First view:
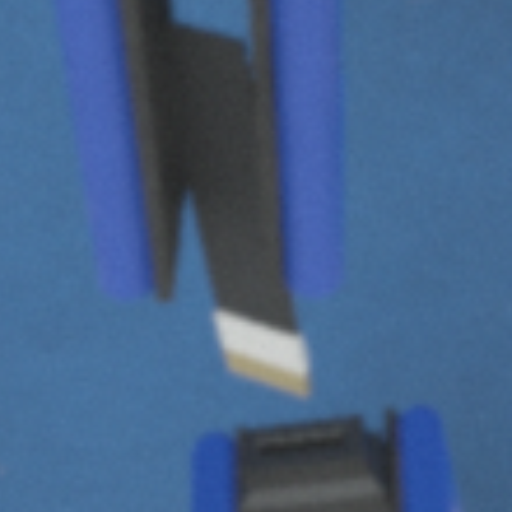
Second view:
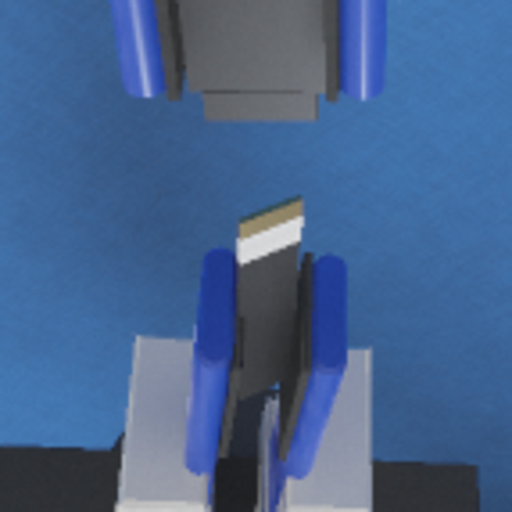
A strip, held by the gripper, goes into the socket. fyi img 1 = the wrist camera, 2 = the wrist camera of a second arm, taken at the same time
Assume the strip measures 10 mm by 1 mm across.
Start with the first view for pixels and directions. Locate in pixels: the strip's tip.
(270, 379)
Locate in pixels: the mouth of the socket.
(302, 442)
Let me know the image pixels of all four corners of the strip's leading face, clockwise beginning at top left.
(234, 362), (311, 390), (307, 397), (229, 369)
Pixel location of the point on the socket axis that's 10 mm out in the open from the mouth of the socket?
(286, 399)
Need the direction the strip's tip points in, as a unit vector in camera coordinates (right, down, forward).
[0.06, 0.68, 0.73]
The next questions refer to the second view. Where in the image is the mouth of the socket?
(263, 104)
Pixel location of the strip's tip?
(270, 209)
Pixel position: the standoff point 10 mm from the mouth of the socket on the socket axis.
(266, 156)
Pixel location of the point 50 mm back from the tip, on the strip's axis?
(266, 384)
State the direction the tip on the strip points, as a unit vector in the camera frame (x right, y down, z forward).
[0.08, -0.69, -0.72]
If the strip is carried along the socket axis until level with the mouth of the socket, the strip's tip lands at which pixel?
(264, 117)
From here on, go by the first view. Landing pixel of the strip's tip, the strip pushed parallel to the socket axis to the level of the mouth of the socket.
(299, 461)
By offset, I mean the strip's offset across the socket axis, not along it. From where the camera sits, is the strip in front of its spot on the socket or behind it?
in front
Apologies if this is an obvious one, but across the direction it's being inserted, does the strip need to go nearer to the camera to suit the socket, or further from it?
further
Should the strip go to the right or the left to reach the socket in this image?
The right
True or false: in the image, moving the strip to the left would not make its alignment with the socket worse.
False
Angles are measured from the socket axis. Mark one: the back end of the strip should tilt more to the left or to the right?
left
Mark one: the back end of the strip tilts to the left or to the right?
right
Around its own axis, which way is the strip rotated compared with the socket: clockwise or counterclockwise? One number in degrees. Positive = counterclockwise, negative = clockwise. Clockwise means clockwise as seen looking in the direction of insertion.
-29
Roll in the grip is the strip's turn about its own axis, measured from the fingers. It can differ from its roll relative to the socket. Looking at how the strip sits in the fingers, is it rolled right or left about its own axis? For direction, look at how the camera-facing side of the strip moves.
Left
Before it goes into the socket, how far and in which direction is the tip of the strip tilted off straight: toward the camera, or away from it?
4° toward the camera
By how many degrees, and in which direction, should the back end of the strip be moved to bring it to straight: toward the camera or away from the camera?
4°, toward the camera
